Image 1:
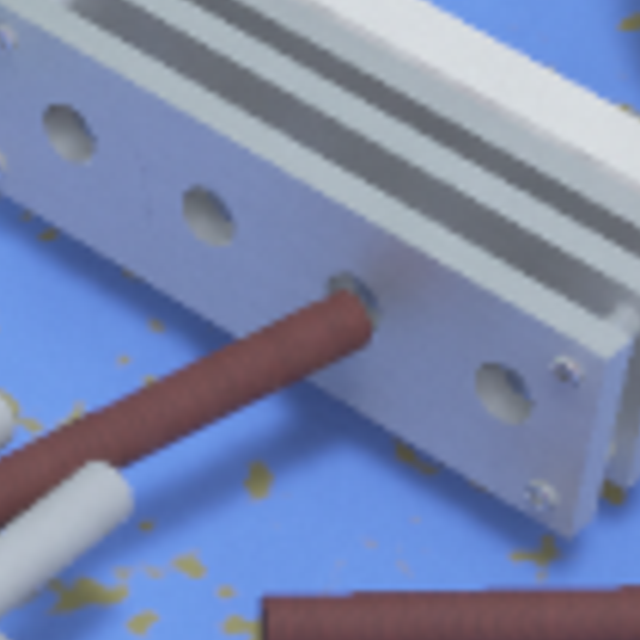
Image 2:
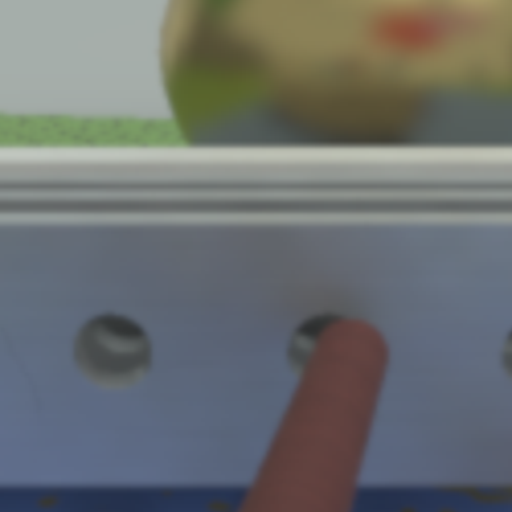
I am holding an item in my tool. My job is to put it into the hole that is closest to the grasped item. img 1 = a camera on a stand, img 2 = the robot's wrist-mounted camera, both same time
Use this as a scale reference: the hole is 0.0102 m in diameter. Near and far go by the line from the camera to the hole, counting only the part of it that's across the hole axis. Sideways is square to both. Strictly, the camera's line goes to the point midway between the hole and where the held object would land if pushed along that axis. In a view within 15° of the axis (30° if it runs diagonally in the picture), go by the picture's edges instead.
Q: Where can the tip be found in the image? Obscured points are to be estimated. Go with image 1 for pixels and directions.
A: (351, 319)

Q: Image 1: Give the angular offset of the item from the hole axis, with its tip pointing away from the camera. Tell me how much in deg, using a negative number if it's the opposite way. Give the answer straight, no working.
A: -6

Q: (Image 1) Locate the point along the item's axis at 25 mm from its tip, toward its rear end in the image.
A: (219, 384)

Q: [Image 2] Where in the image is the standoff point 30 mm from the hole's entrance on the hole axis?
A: (346, 450)

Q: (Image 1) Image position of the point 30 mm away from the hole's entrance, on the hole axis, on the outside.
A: (225, 403)

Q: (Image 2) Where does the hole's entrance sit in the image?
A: (327, 352)

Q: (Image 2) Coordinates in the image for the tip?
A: (351, 354)

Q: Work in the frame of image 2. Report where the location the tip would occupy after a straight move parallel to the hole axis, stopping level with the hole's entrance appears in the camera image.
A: (348, 343)

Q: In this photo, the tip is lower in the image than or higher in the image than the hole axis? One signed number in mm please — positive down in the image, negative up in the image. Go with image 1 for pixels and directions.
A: +1.8

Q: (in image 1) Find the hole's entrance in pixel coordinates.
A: (352, 303)

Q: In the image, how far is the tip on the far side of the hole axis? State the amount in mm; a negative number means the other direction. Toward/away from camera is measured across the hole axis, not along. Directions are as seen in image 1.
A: -2.4

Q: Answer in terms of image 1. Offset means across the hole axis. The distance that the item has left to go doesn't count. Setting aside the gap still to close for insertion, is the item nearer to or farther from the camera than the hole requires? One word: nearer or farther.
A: nearer

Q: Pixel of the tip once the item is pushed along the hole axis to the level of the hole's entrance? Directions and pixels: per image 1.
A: (368, 306)

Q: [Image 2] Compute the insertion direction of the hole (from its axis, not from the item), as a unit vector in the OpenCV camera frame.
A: [0.00, -0.46, 0.89]

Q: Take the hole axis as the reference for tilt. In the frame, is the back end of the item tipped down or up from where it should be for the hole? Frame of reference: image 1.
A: up
